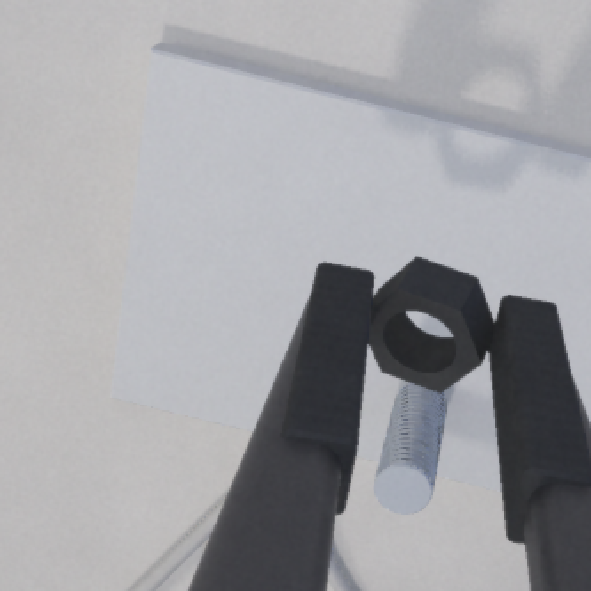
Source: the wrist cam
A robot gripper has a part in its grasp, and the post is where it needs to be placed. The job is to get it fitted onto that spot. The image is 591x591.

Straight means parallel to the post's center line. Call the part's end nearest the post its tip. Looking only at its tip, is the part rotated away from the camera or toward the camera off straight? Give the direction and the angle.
Toward the camera, 15°

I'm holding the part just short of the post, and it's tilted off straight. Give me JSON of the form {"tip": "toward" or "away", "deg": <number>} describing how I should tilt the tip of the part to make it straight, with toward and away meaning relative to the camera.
{"tip": "away", "deg": 15}

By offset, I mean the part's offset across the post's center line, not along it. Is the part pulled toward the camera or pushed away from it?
pulled

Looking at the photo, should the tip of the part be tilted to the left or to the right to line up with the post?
To the left.

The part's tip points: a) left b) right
b
